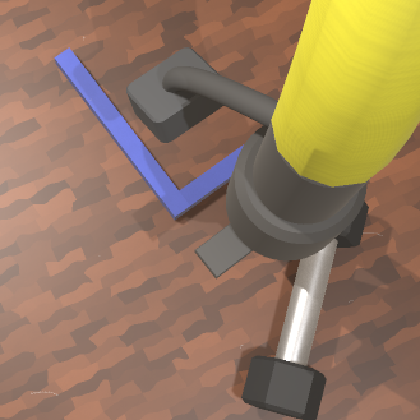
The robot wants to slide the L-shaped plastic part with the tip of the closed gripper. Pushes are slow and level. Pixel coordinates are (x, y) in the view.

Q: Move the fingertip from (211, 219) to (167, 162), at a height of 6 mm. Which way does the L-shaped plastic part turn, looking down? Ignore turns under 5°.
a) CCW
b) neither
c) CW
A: b
